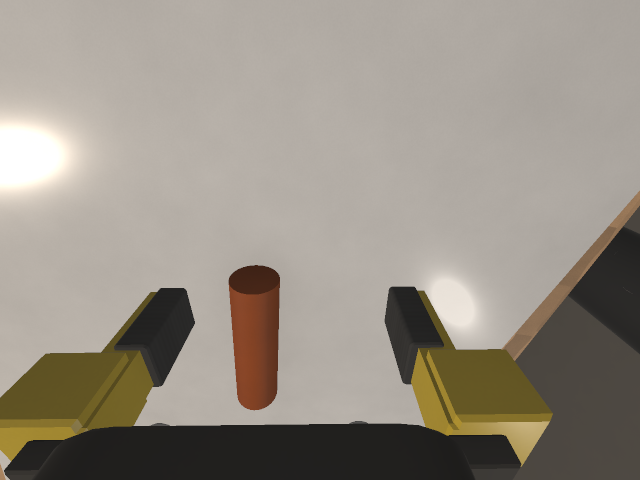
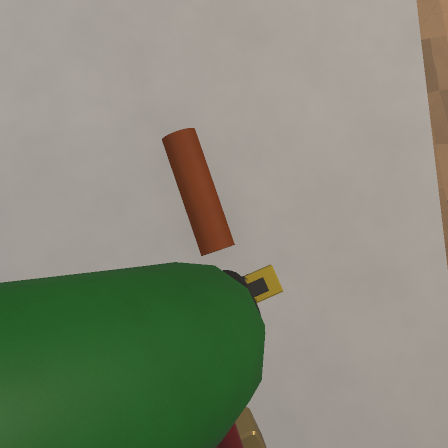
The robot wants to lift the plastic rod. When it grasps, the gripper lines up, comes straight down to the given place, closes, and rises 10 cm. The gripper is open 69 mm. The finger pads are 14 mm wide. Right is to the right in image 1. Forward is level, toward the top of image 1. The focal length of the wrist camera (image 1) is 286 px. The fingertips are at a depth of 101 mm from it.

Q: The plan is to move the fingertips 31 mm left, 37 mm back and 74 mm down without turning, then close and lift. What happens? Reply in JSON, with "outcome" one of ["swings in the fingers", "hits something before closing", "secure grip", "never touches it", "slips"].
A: {"outcome": "secure grip"}
